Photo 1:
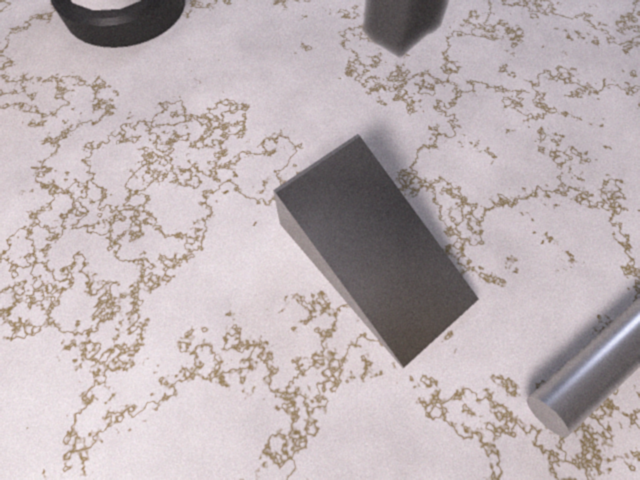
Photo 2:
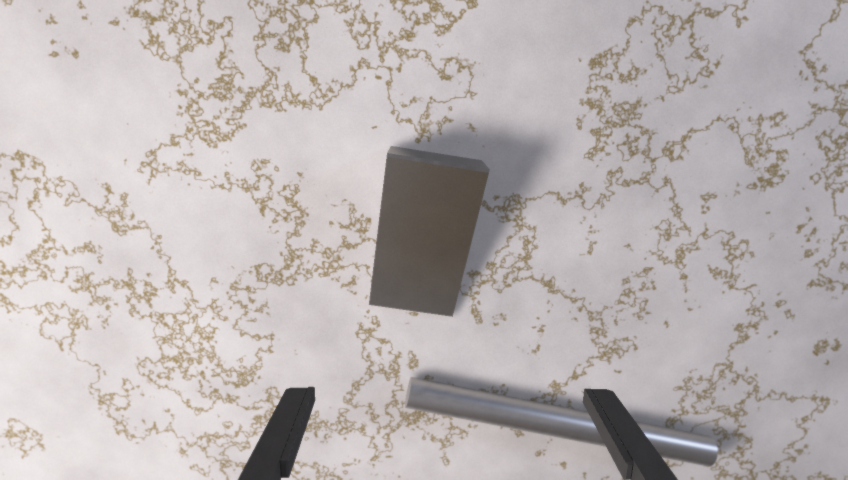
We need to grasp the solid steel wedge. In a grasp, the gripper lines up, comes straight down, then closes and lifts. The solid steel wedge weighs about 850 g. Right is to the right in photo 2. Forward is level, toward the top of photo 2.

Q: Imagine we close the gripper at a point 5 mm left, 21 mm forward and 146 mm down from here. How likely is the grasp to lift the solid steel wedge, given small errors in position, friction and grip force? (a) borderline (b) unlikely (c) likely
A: c
